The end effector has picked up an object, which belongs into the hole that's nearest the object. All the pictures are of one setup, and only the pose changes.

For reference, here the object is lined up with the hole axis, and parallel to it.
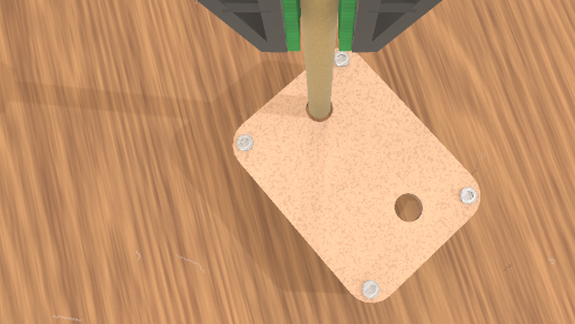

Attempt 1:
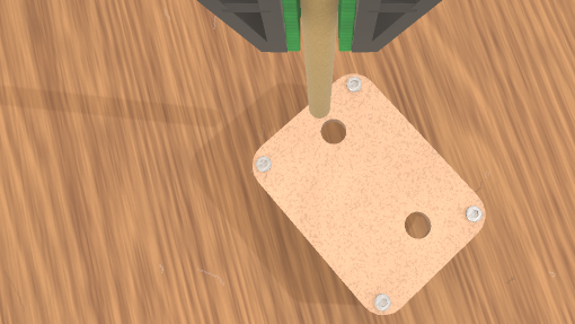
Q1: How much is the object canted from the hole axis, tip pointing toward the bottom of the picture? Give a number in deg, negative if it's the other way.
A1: 0
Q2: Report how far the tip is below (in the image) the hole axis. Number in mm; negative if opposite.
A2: -5
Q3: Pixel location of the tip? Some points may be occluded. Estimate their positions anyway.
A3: [319, 107]

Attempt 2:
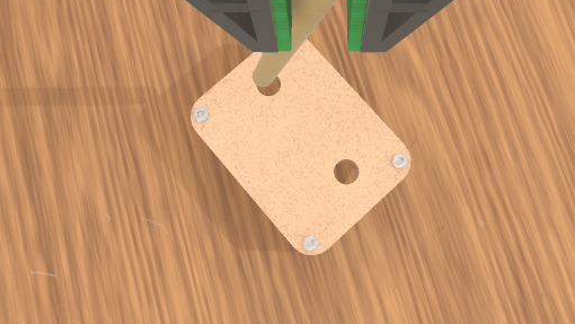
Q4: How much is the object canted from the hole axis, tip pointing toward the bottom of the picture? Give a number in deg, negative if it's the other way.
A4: -6
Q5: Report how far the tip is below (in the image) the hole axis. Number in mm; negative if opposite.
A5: 4
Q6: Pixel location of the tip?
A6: [263, 76]

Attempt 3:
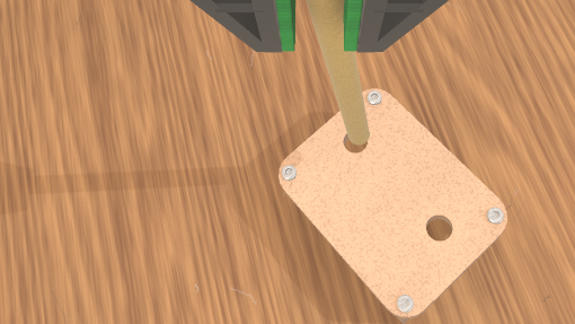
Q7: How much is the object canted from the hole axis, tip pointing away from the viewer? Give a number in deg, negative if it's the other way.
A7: 6
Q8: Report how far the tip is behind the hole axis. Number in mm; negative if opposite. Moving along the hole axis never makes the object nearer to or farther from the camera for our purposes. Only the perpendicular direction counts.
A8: -9
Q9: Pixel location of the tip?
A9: [358, 134]

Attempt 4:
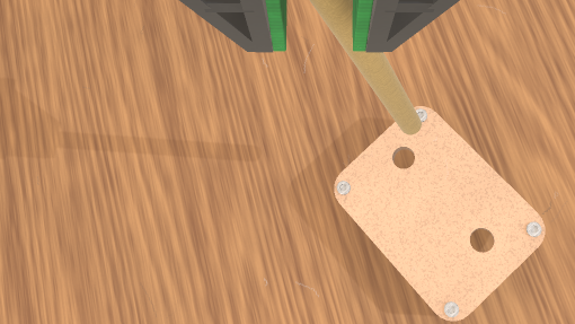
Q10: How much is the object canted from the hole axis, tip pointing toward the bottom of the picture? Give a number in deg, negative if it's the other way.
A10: 0
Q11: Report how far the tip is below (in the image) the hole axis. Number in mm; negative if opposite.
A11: -1
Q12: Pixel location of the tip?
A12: [410, 124]
